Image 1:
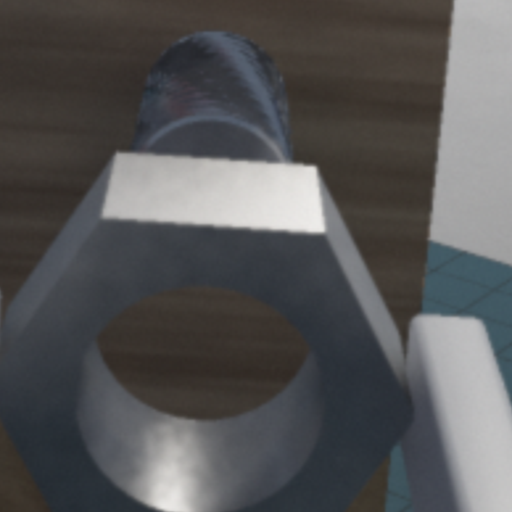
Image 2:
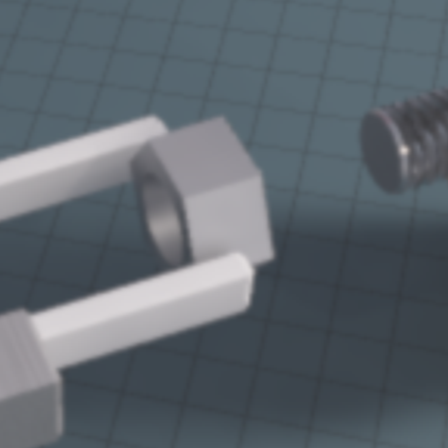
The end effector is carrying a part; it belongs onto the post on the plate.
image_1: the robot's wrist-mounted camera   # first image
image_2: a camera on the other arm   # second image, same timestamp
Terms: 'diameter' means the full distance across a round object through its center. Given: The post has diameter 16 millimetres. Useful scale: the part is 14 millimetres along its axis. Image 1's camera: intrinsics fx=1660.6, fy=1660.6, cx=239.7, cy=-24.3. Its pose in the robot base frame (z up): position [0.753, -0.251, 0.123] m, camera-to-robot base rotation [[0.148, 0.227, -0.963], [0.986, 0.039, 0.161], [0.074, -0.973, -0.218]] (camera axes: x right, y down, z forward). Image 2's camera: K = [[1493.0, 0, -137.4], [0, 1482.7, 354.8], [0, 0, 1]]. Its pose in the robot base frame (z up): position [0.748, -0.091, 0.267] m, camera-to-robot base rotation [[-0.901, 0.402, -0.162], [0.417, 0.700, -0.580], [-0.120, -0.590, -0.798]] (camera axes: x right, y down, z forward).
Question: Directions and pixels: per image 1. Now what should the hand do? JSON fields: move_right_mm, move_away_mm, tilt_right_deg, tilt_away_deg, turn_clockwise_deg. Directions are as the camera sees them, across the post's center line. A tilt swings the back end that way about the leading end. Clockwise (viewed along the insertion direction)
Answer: {"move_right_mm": 0.0, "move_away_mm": 0.0, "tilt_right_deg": 0, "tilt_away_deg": 0, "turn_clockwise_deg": 0}
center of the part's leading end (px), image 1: [204, 318]
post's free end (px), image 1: [210, 195]
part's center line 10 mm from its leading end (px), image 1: [201, 378]
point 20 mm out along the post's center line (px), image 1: [205, 282]
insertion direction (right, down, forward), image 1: [0.00, -0.22, 0.98]
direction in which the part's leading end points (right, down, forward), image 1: [0.00, -0.22, 0.98]
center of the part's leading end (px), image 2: [236, 196]
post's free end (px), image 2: [380, 153]
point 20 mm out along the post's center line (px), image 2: [273, 185]
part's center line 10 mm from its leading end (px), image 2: [182, 213]
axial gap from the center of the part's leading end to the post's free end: 26.8 mm
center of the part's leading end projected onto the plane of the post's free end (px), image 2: [380, 153]
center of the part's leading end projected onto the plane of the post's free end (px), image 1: [210, 195]
